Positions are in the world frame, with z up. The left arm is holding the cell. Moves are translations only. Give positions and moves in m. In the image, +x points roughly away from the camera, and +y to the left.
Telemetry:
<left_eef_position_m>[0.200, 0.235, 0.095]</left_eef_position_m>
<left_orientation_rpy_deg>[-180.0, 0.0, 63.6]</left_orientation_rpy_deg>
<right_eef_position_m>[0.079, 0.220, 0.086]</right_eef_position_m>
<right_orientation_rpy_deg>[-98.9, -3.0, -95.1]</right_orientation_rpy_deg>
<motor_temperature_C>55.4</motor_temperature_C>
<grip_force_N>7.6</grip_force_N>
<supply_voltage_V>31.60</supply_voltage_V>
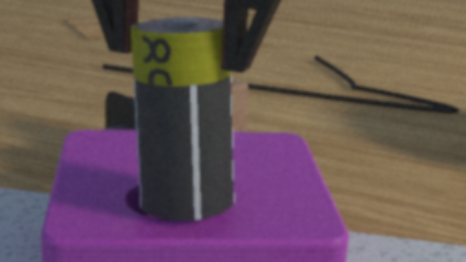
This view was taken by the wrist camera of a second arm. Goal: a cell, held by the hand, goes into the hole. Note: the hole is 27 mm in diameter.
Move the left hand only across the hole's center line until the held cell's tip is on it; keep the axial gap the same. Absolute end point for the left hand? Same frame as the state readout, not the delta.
[0.205, 0.239, 0.095]
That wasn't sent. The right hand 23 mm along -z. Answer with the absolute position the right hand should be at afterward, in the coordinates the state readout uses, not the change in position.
[0.079, 0.220, 0.063]
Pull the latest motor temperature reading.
55.4 C
